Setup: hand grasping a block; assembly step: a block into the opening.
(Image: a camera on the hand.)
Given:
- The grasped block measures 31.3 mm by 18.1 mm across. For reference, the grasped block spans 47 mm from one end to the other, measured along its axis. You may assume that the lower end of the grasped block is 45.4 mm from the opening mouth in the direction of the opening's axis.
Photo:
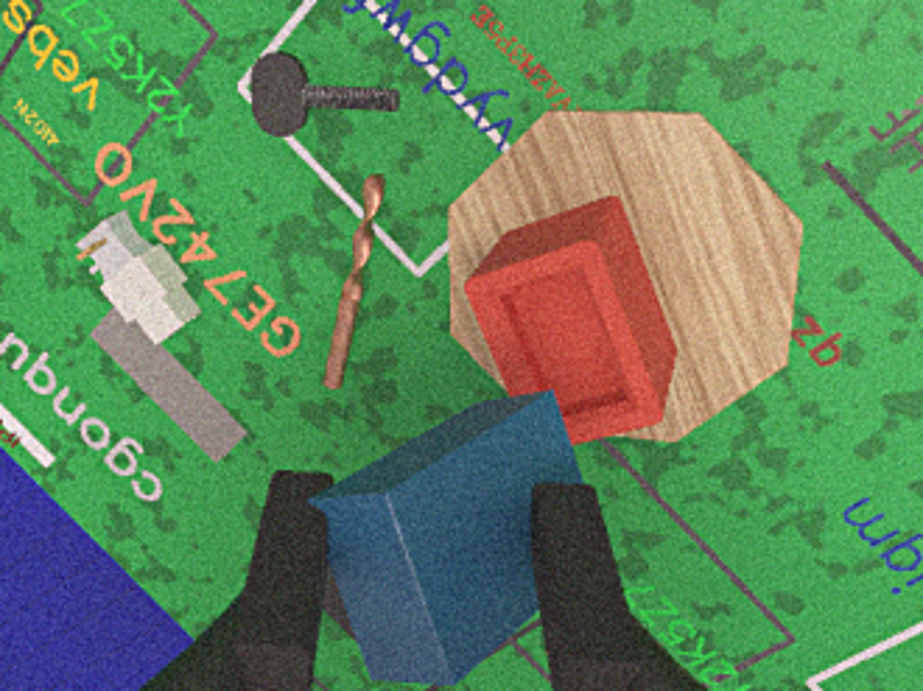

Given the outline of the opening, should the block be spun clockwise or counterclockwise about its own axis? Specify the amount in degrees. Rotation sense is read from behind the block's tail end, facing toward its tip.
0°
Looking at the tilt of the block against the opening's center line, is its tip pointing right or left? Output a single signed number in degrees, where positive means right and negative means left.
20
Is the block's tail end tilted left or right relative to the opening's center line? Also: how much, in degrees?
left, 20°
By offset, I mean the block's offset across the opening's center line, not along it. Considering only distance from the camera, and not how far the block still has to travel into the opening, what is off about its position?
It is too far from the camera
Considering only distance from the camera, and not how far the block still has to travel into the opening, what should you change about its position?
Move it closer to the camera
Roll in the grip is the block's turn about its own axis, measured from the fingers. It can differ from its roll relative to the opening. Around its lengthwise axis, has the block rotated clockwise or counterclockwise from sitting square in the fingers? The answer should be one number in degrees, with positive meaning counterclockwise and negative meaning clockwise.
27
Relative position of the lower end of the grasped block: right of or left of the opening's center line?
right
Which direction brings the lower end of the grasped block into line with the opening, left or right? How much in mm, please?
left, 5.7 mm
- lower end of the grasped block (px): [540, 474]
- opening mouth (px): [562, 352]
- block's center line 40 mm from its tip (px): [407, 569]
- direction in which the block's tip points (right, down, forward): [0.64, -0.30, 0.71]
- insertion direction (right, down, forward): [0.33, -0.38, 0.86]
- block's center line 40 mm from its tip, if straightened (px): [489, 601]
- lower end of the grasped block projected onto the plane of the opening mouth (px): [580, 375]
